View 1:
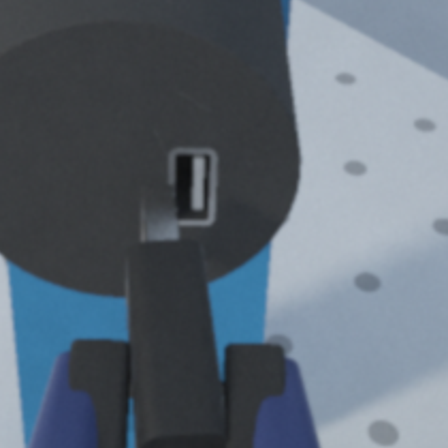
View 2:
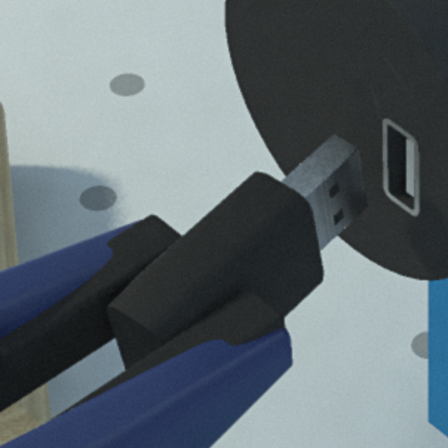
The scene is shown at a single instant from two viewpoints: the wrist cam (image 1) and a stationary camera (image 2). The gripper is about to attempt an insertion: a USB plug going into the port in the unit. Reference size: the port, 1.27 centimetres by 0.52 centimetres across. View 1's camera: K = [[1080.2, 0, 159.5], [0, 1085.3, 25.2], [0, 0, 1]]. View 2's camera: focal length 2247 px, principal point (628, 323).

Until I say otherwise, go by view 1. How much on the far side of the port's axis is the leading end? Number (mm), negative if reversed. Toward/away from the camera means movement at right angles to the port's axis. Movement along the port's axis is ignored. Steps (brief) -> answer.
View 1: leading end at (157, 212), port at (192, 187)
View 2: leading end at (351, 170), port at (401, 167)
Let g be the gap along the axis, d the offset away from view 1's camera, and s the offset to the right in view 1
s ≈ -4.9 mm
In view 1 it looks 3.5 mm out along the axis: 0.65 g + 0.76 d + 0.02 s = 3.5
In view 2 it looks 5.6 mm out along the axis: 0.87 g + 0.39 d - 0.3 s = 5.6
Solving: g = 4.3 mm, d = 1.1 mm
So: 1.1
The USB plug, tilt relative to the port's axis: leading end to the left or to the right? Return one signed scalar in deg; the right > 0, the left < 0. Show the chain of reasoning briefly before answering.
Leading end at (157, 212)
30 mm back along its center line: (175, 401)
If it were straight, that would be at (149, 383)
The difference has a component of 26.9 px to the right
At about 8.34 px/mm, that's 26.9 / 8.34 = 3.2 mm
Its rear end leans asin(3.2 / 30) = 6° that way, so its leading end points to the left
So: -6
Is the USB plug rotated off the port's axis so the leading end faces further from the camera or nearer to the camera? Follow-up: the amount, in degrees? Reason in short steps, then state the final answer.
Leading end at (157, 212)
30 mm back along its center line: (175, 401)
If it were straight, that would be at (149, 383)
The difference has a component of 20.0 px further from the camera
At about 5.6 px/mm, that's 20.0 / 5.6 = 3.6 mm
Its rear end leans asin(3.6 / 30) = 7° that way, so its leading end points nearer to the camera
So: Nearer, 7°
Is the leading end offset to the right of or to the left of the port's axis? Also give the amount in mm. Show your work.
Leading end at (157, 212), port at (192, 187)
Gap along the axis ≈ 4.3 mm
Pushed straight in, it lands at (158, 192)
Its miss has a component of 33.9 px to the left
Scale that way ≈ 6.88 px/mm
Offset = 33.9 / 6.88 = 4.9 mm
So: Left, 4.9 mm
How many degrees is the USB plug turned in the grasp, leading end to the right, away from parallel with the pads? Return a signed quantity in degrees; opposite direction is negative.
-6
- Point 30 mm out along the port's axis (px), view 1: (191, 350)
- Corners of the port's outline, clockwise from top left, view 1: (174, 152), (211, 153), (208, 221), (173, 220)
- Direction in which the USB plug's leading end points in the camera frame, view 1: [-0.08, -0.63, 0.78]
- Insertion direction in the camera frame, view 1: [0.03, -0.53, 0.85]
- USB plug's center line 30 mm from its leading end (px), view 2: (196, 312)
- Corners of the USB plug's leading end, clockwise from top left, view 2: (334, 132), (360, 147), (369, 206), (344, 192)
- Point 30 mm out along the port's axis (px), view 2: (226, 279)
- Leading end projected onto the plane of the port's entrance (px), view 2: (375, 154)
